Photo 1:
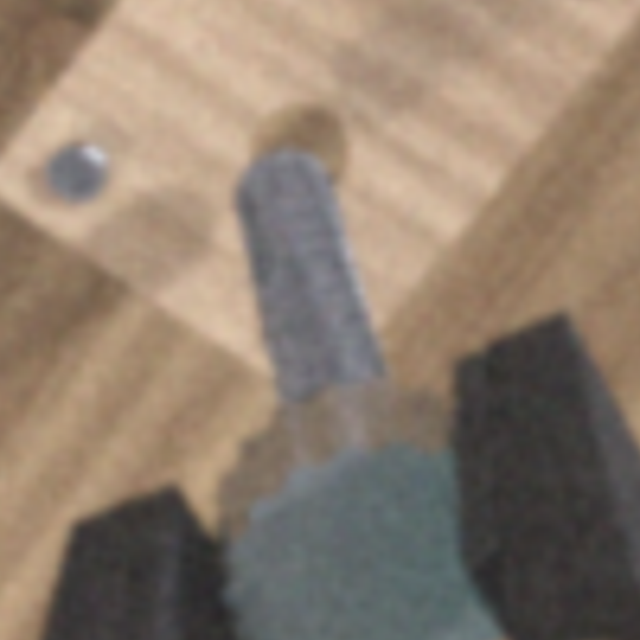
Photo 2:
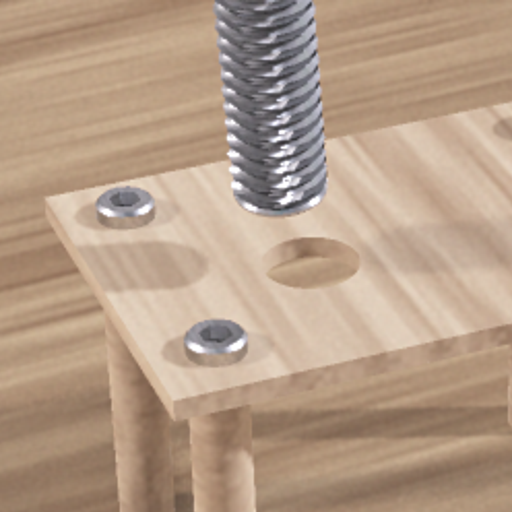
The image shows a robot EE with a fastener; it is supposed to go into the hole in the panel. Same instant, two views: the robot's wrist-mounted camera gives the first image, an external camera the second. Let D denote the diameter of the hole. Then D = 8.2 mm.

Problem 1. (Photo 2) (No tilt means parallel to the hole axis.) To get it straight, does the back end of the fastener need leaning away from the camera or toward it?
Away from the camera

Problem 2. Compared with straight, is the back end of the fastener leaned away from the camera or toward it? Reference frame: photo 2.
Toward the camera

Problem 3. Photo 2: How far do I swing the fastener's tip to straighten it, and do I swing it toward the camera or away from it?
4°, toward the camera

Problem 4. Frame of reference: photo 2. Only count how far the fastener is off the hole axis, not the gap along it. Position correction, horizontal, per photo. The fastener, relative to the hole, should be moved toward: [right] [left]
Right

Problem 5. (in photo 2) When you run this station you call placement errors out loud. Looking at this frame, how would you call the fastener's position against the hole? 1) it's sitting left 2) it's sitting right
1

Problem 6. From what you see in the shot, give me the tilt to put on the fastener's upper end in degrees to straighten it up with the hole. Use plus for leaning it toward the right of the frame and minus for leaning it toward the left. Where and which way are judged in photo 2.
3°

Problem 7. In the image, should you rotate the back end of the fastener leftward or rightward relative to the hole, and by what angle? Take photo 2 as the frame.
Rightward, 3°

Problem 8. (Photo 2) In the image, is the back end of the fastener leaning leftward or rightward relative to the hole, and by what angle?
Leftward, 3°
